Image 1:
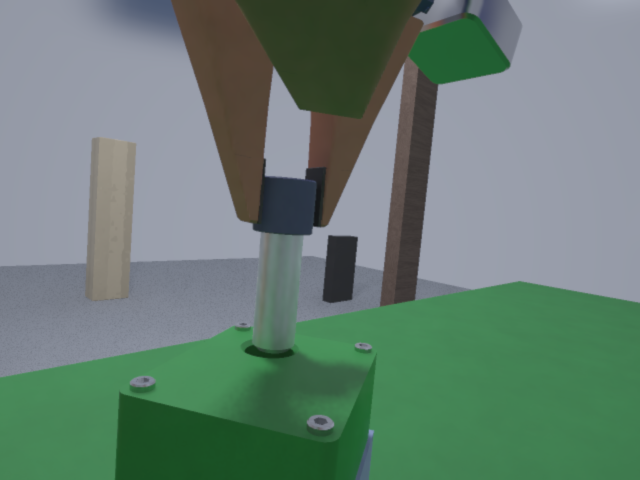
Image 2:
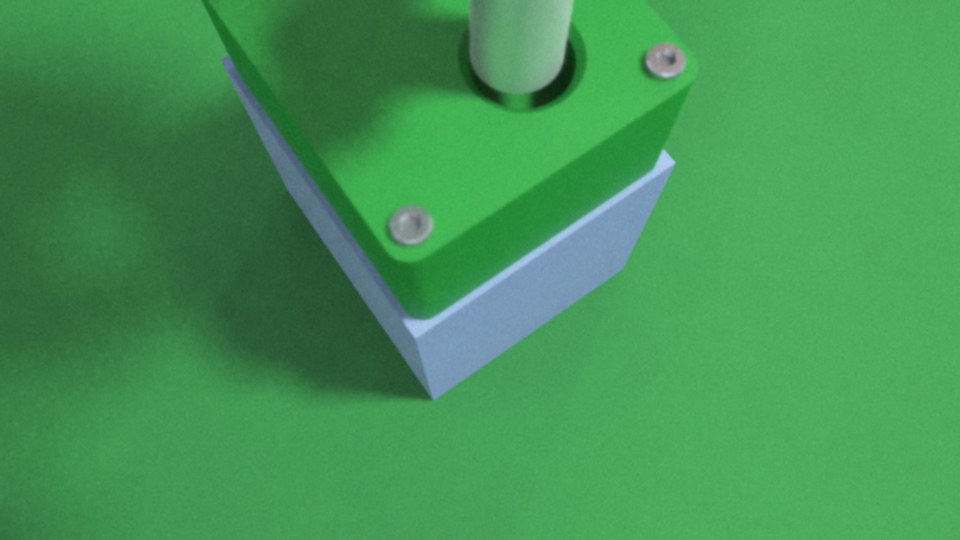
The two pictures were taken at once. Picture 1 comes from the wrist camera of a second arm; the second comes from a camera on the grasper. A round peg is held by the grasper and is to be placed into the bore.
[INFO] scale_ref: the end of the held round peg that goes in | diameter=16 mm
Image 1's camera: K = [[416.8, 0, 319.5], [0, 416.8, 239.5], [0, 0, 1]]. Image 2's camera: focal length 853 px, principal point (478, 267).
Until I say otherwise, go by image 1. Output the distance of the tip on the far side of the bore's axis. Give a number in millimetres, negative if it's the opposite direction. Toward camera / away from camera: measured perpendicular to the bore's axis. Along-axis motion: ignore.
-0.5

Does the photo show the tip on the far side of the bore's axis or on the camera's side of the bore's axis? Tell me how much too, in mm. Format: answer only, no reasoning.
0.5 mm to the camera's side

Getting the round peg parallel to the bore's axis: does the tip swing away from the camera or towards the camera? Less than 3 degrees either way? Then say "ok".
ok
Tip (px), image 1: (272, 347)
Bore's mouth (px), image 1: (269, 347)
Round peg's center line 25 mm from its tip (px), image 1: (278, 283)
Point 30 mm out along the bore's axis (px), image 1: (276, 270)
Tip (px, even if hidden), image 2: (516, 58)
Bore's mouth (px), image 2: (522, 56)
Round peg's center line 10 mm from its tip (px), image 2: (518, 24)
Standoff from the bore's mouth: 0.2 mm
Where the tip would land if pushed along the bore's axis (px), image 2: (516, 59)
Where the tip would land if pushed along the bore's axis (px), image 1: (272, 348)
